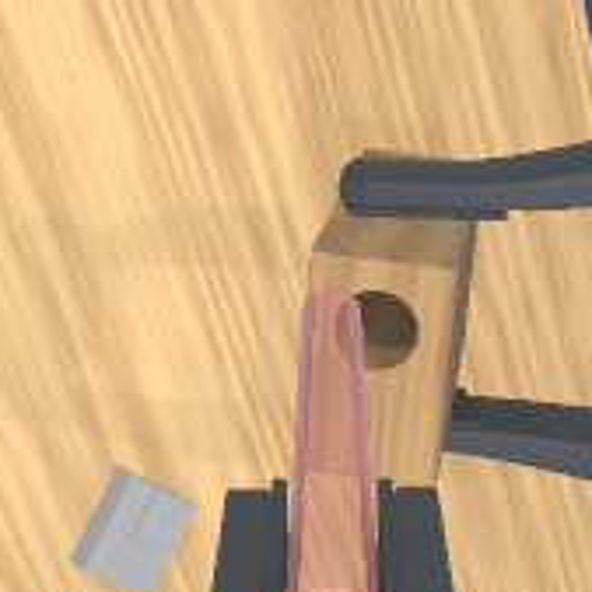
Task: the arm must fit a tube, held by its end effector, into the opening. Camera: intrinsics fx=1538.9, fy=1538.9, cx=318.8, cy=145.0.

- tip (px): x=330, y=314
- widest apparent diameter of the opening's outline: 86 px
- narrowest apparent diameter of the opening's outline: 79 px
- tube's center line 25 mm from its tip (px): x=331, y=389
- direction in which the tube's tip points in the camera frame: [0.01, -0.22, 0.98]
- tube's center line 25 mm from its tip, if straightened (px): x=294, y=397
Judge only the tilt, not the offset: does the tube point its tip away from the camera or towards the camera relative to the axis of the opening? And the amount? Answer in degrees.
5.5° away
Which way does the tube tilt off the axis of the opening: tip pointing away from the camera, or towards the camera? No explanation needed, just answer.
away
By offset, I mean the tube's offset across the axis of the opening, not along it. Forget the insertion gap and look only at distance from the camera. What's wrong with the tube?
Too close to the camera.
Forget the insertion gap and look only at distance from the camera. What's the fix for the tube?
Move it away from the camera.
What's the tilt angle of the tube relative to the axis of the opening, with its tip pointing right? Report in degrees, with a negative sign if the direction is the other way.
-7.8
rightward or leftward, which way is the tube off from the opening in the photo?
leftward
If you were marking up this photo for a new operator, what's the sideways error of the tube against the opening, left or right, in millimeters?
Left, 6 mm
